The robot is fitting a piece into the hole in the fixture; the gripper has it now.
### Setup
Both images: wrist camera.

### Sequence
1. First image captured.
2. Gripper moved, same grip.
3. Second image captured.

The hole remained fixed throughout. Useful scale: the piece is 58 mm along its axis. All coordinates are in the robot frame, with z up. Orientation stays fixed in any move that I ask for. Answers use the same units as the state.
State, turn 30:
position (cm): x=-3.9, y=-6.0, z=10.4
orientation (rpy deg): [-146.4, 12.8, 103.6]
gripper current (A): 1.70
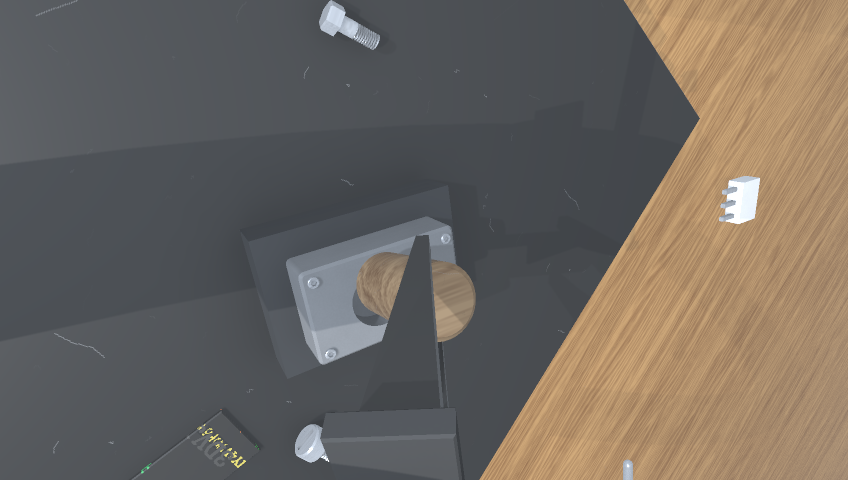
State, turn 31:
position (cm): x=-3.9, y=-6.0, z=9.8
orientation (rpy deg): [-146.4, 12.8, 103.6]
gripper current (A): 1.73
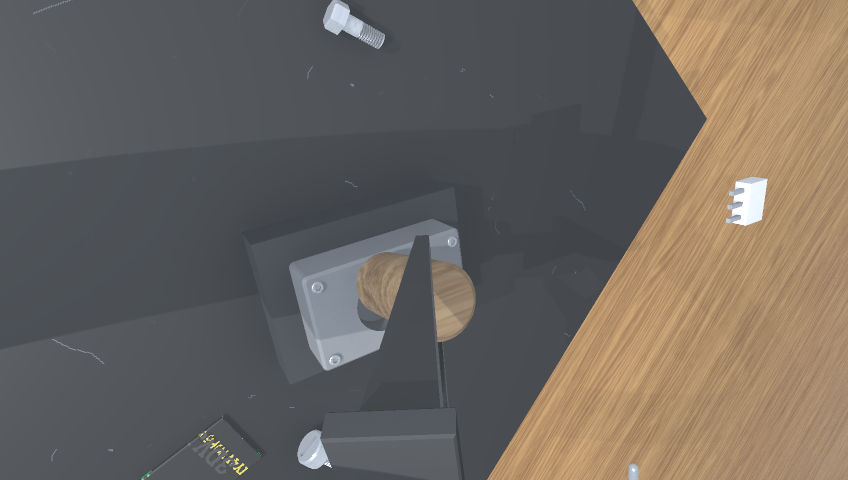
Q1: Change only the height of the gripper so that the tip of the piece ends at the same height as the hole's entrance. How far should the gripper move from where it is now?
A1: x=0.0, y=0.0, z=-1.0

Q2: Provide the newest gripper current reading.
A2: 1.73 A

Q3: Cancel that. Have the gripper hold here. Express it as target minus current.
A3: x=0.0, y=0.0, z=0.0
